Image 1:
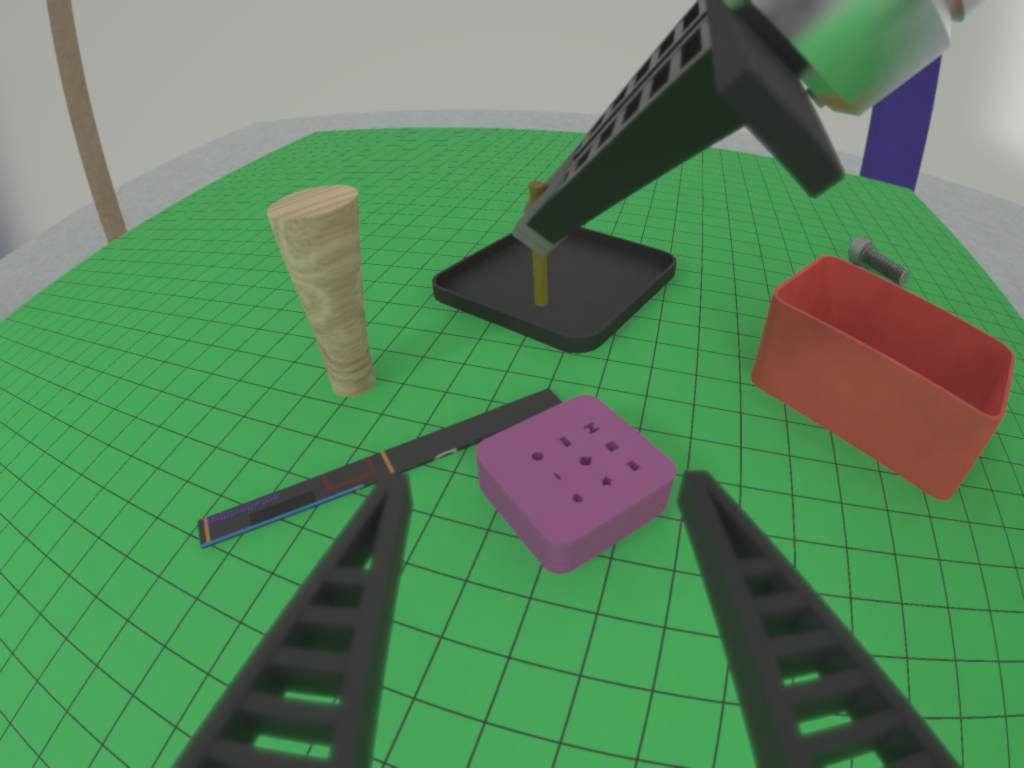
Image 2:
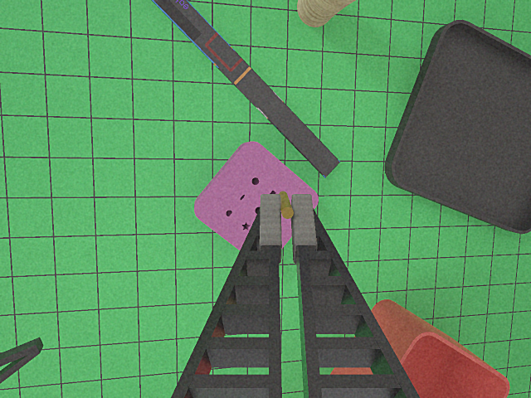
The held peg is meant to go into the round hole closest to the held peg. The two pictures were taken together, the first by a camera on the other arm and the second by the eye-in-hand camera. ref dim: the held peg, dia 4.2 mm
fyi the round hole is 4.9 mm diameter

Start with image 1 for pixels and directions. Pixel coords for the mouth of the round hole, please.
(537, 455)
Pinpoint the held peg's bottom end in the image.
(541, 302)
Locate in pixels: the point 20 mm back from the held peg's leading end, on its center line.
(539, 253)
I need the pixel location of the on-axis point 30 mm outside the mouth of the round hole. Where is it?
(537, 400)
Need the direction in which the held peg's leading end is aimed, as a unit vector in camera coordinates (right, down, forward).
[0.07, 0.64, 0.77]
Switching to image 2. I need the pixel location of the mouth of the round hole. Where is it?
(255, 181)
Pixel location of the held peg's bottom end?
(283, 195)
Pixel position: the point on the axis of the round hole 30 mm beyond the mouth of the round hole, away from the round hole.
(263, 185)
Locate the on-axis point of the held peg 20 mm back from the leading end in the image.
(284, 202)
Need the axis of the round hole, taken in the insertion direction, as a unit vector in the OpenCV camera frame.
[-0.20, -0.12, 0.97]
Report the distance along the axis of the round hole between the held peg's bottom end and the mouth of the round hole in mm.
71.5 mm
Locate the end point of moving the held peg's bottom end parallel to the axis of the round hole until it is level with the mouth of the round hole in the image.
(257, 182)
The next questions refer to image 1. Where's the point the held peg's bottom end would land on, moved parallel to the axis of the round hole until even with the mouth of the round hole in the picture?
(540, 453)
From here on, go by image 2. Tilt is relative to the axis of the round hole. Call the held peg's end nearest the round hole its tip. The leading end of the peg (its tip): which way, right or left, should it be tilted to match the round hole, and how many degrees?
Left, 11°
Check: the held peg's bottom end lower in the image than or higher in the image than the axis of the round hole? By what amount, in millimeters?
0.9 mm lower
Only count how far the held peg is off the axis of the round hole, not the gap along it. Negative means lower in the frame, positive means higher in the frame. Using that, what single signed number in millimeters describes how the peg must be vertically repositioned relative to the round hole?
+0.9 mm
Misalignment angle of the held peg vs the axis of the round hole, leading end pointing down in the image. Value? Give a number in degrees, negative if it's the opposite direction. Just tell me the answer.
-1
